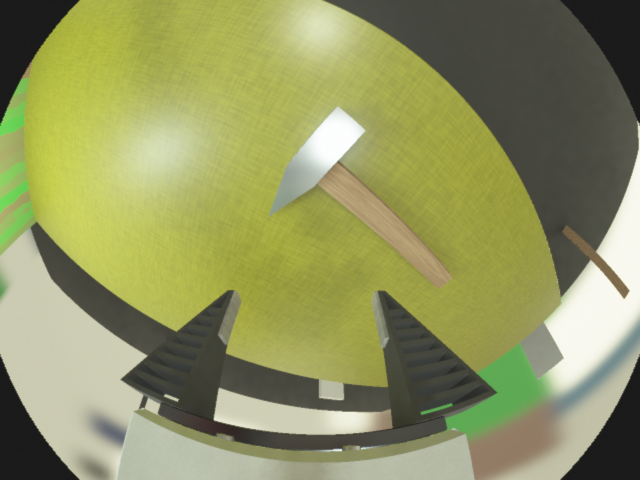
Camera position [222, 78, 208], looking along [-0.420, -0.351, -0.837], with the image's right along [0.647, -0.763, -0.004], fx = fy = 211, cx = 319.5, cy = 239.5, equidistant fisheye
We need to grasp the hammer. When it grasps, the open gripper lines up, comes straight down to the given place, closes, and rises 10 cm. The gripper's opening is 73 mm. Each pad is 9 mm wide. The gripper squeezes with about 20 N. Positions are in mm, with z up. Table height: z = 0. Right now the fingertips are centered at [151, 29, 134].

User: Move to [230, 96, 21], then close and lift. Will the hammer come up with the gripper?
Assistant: No

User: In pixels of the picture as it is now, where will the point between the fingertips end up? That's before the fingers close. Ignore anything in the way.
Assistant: [310, 97]

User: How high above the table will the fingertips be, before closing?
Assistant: 21 mm

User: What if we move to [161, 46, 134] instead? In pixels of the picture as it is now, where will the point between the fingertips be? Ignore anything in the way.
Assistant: [289, 273]

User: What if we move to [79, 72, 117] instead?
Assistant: [203, 299]

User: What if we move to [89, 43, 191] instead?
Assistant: [215, 407]

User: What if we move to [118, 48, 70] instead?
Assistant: [266, 248]
